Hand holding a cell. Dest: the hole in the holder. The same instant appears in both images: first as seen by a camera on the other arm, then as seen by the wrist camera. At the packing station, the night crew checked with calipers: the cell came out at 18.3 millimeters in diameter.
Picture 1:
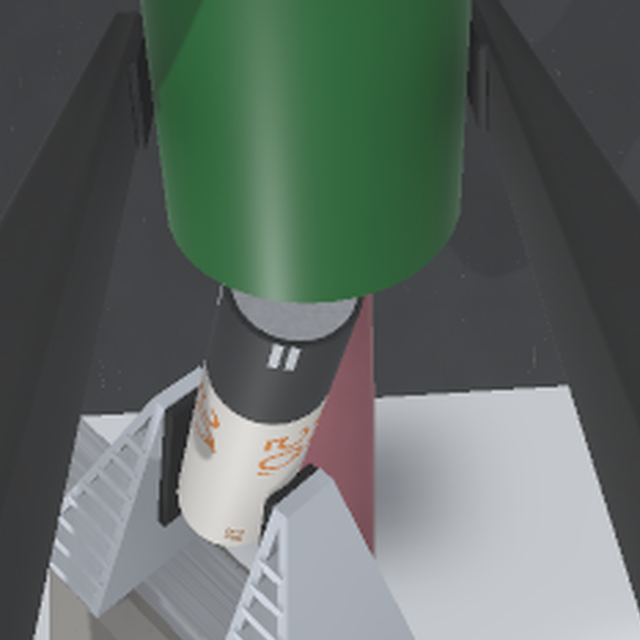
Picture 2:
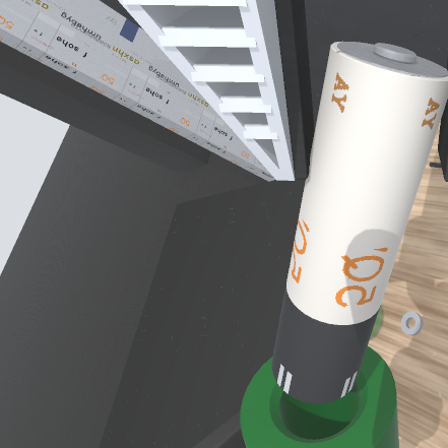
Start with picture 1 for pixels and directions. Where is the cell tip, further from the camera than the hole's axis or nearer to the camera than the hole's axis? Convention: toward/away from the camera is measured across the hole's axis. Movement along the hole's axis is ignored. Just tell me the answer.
nearer

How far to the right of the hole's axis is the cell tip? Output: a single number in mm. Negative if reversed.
-3

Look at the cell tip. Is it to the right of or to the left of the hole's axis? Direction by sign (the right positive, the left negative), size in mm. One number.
-3

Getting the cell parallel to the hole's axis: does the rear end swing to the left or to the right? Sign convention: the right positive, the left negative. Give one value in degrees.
10.9

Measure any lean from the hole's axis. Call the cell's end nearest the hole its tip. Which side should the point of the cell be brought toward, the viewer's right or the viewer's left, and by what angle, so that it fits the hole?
The viewer's left, 10.9°

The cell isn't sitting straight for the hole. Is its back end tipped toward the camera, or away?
Away

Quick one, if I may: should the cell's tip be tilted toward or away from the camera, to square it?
Away
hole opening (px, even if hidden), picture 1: (314, 197)
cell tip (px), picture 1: (295, 282)
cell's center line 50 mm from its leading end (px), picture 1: (244, 451)
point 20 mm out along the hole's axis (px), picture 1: (318, 311)
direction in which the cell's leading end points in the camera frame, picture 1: [0.20, -0.69, -0.70]
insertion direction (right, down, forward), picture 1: [0.00, -0.84, -0.55]
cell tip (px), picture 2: (315, 365)
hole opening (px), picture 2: (319, 394)
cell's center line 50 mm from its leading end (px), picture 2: (369, 152)
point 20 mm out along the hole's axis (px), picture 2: (307, 332)
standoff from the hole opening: 13 mm
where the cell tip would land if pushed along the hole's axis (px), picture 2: (322, 405)
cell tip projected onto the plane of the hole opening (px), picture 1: (291, 204)

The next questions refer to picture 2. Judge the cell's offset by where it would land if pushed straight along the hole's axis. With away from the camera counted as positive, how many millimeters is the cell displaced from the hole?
-3 mm
